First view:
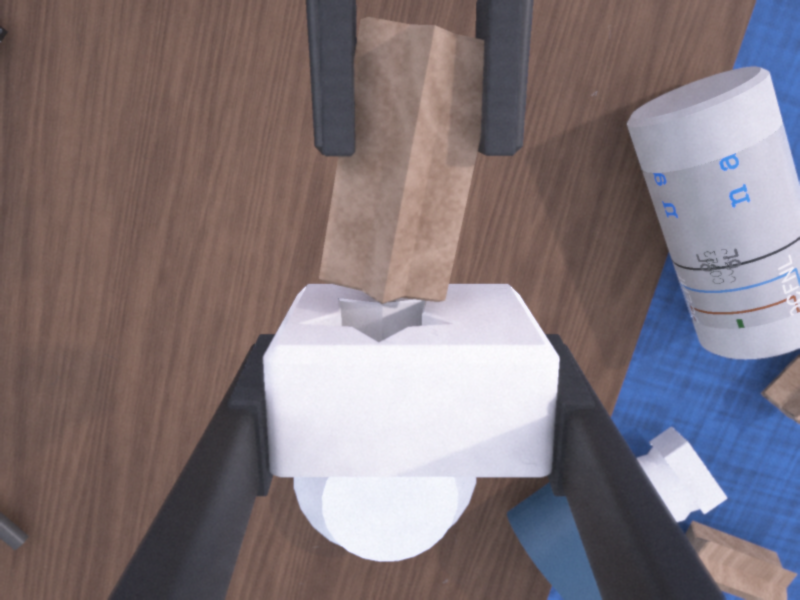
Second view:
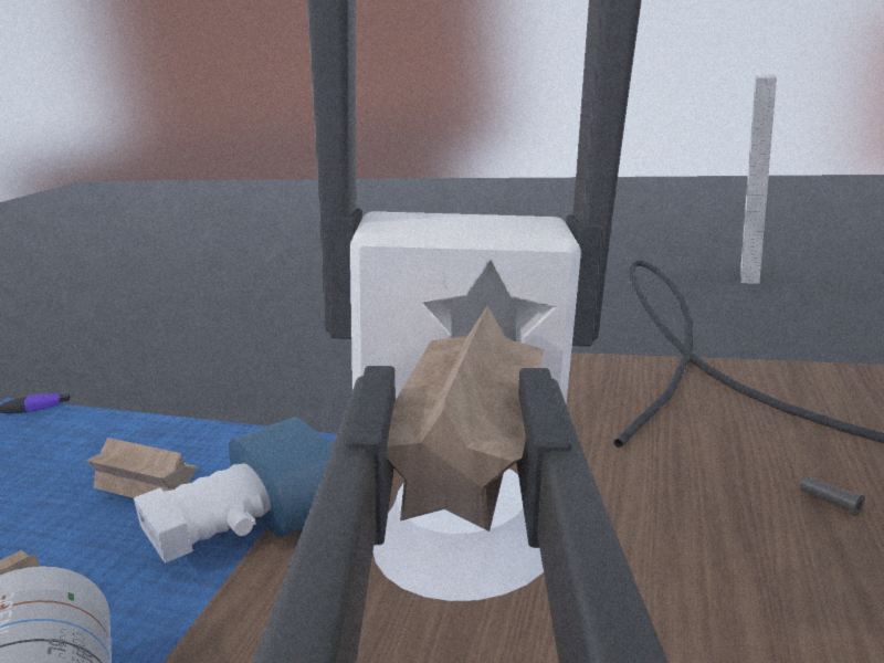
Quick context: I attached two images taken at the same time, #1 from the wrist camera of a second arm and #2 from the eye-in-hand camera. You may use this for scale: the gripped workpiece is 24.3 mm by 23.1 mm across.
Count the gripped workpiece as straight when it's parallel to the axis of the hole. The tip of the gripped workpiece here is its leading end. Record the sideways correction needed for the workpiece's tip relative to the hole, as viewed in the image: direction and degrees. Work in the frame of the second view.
Left, 10°

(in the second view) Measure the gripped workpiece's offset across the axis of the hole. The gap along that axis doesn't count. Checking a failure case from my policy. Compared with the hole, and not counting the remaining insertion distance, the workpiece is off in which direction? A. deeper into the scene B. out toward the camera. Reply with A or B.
A

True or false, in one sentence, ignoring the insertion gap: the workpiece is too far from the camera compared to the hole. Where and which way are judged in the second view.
True, it is too far from the camera.

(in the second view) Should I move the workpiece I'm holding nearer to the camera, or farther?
I should move it nearer.

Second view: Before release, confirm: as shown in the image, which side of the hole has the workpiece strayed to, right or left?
Left

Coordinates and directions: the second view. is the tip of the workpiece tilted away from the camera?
yes

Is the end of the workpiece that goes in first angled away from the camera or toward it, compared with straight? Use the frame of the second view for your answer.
away

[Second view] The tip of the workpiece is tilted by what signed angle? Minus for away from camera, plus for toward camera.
-2°
